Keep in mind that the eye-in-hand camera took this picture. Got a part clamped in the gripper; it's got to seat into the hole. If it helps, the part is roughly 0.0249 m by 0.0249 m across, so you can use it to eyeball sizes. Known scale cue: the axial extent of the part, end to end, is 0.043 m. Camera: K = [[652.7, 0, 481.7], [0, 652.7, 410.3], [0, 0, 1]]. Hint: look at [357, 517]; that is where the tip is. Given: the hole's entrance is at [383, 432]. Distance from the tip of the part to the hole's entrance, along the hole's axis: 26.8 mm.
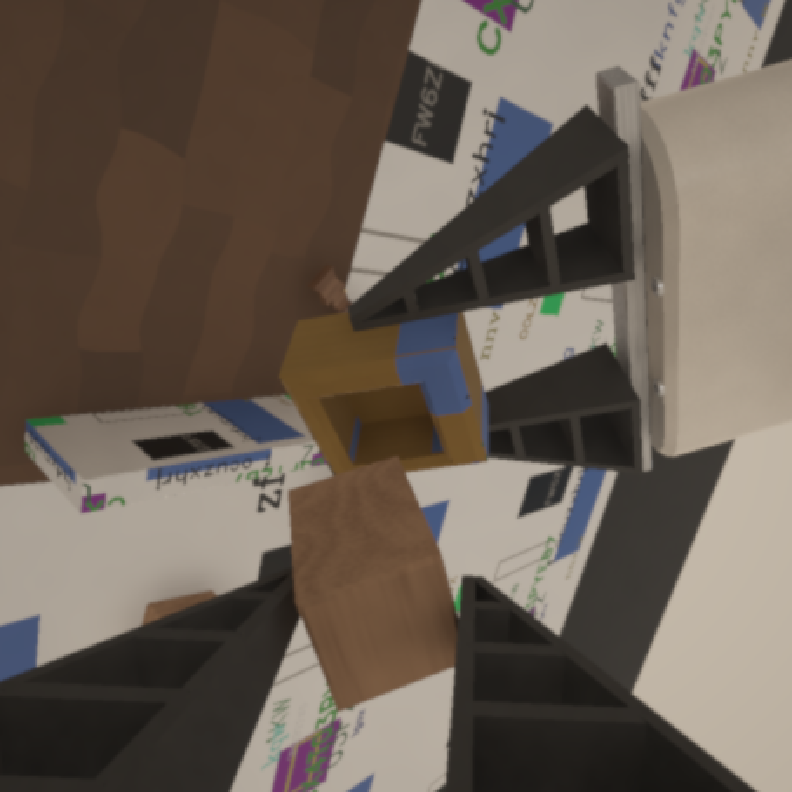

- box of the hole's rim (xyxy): [316, 388, 444, 471]
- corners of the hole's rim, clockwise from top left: [316, 403], [418, 388], [444, 459], [351, 471]
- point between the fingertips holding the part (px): [385, 585]
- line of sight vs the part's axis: 30°
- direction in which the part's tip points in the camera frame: [-0.30, -0.34, 0.89]
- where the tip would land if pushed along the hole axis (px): [372, 433]
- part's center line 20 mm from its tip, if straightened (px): [344, 594]
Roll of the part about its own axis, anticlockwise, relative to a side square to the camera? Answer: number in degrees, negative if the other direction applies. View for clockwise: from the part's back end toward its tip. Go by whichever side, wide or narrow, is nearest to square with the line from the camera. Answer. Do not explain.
+3
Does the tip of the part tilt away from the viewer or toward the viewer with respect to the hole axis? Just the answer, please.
away
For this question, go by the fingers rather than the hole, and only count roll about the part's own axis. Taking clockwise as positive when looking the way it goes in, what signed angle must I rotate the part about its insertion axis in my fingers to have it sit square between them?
14°
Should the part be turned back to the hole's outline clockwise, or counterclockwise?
counterclockwise
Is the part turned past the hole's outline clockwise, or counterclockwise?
clockwise
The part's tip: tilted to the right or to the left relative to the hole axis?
left
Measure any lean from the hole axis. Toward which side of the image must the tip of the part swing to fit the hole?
Right
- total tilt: 29°
